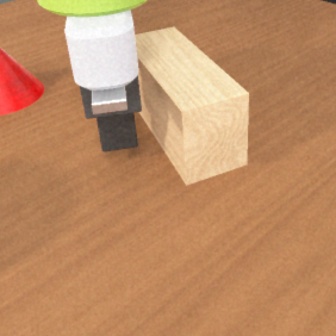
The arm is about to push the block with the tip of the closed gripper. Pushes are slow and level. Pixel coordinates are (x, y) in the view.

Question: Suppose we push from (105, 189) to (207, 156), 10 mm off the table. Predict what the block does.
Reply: It slides, and turns counterclockwise by about 30° (seen from above).
